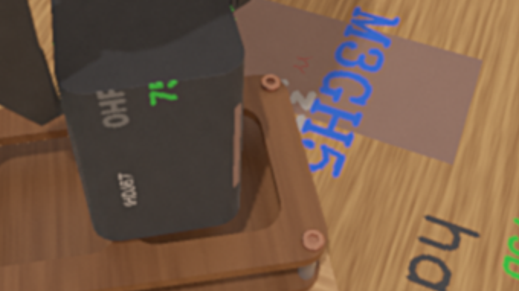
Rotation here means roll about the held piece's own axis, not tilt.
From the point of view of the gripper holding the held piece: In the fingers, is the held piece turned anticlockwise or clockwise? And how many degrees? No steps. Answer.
clockwise, 27°
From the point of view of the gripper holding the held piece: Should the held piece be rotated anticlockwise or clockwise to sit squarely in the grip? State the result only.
anticlockwise
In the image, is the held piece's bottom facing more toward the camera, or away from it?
away
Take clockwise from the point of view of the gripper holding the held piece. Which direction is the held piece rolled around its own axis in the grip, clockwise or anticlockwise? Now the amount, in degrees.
clockwise, 27°
